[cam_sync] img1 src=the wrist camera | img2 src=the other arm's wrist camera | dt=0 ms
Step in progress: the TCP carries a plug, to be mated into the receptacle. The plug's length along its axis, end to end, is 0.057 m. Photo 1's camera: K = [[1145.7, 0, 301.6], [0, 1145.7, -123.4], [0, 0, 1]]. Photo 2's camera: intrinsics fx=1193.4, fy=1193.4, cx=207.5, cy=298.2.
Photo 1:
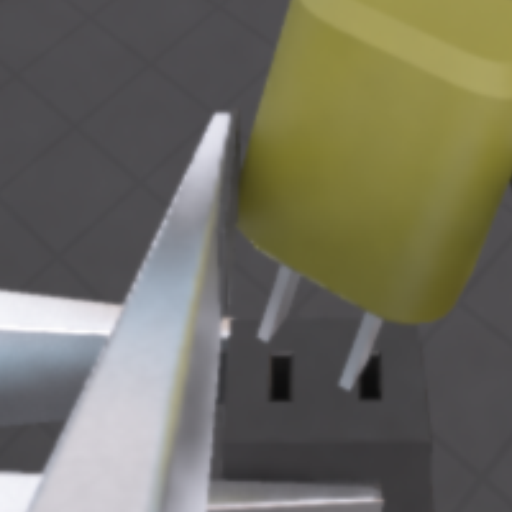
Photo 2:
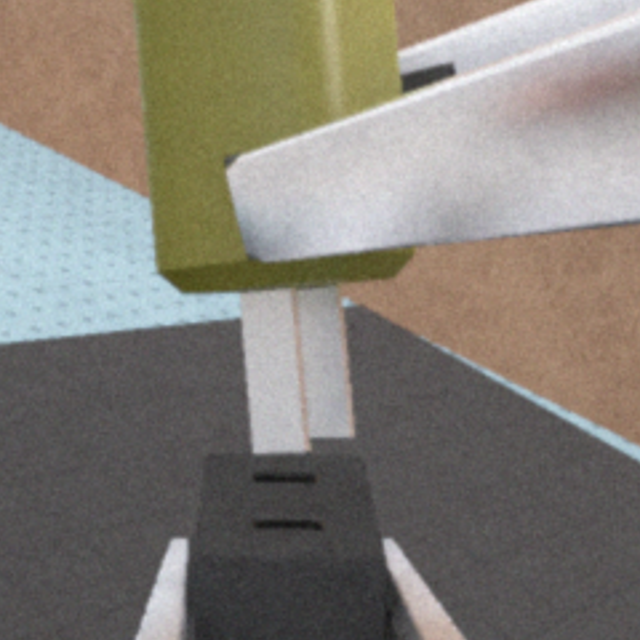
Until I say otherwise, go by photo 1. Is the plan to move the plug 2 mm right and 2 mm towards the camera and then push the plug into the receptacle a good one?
Not yet. That move goes the wrong way. Tilt the plug's back end 16 degrees left and 6 degrees towards the camera, pivoting on its tip. Turn it 26 degrees counterclockwise, as seen from its back end. Shift the plug 2 mm right and 2 mm away from the camera. Then slide it straight in.
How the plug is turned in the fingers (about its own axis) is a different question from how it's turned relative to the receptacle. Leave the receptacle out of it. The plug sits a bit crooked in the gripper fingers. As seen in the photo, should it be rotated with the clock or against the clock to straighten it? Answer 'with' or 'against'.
against
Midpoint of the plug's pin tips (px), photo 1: (311, 351)
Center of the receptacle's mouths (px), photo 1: (325, 375)
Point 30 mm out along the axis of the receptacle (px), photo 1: (324, 217)
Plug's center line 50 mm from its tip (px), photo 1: (418, 45)
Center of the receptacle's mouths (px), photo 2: (286, 498)
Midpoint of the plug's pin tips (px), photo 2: (306, 447)
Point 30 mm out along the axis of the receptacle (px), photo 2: (291, 251)
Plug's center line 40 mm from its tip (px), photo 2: (275, 102)
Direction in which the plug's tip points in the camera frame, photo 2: [0.09, 1.00, -0.02]
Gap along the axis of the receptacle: 7 mm
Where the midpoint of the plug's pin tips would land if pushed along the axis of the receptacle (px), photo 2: (304, 505)
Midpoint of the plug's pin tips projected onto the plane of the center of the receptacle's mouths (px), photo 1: (312, 387)
